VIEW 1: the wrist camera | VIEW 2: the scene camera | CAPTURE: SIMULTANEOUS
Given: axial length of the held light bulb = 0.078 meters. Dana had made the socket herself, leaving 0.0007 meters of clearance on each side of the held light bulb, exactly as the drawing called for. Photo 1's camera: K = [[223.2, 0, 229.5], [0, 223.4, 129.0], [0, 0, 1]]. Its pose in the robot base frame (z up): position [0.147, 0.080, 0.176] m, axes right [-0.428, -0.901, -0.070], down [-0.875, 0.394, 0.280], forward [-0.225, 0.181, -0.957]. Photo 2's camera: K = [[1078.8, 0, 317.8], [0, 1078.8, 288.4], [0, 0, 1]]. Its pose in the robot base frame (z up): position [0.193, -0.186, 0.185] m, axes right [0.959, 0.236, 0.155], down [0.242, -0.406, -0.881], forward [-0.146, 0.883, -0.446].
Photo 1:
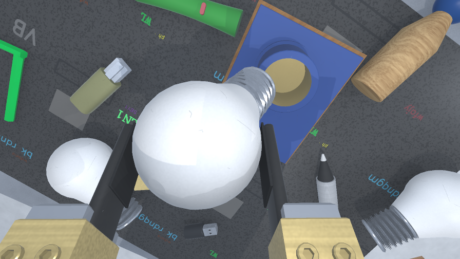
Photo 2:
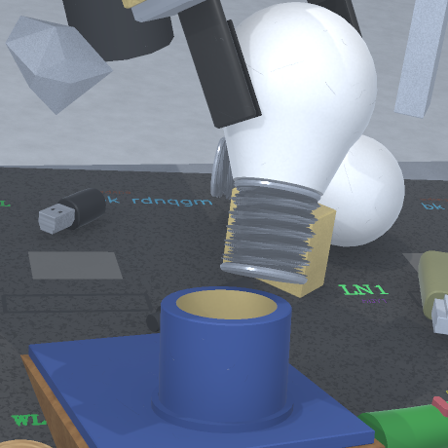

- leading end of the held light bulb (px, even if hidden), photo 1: [254, 88]
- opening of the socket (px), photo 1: [285, 83]
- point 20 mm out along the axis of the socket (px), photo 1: [288, 95]
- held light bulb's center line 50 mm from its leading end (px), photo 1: [206, 136]
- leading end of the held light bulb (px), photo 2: [263, 277]
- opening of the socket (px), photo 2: [226, 304]
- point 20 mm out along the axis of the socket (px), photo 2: [229, 232]
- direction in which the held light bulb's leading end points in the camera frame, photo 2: [-0.16, 0.99, -0.05]
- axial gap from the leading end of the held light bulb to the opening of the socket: 4 mm
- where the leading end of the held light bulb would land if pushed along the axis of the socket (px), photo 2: [262, 290]
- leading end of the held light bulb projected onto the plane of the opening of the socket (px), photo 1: [254, 86]

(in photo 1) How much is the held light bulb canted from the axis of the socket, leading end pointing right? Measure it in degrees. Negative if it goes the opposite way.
18.6

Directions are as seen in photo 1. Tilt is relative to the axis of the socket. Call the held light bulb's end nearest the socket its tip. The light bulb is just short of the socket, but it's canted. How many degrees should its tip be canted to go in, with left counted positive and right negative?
+18.6°

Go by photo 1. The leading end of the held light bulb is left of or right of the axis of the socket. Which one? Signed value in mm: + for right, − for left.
-17

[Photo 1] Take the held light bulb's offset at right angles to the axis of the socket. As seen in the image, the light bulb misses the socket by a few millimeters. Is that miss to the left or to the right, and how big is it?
To the left, 17 mm

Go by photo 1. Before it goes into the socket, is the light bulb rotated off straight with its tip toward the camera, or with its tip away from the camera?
It's rotated with its tip toward the camera.

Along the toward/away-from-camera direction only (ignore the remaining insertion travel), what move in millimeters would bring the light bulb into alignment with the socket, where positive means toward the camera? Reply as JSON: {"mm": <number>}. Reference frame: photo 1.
{"mm": 1}

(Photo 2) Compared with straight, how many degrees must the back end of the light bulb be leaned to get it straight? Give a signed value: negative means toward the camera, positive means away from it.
-18.3°

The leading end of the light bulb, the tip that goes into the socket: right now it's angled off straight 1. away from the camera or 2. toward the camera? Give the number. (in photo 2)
2
